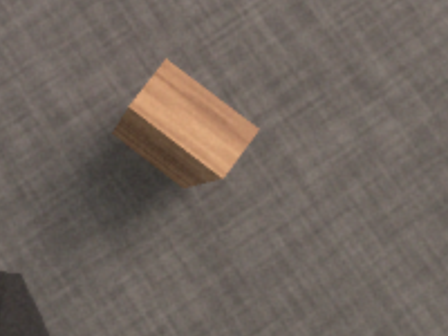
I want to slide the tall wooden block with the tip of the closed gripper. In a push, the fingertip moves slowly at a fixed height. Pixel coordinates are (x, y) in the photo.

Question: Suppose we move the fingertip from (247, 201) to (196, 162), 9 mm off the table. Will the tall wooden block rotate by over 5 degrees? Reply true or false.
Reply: false
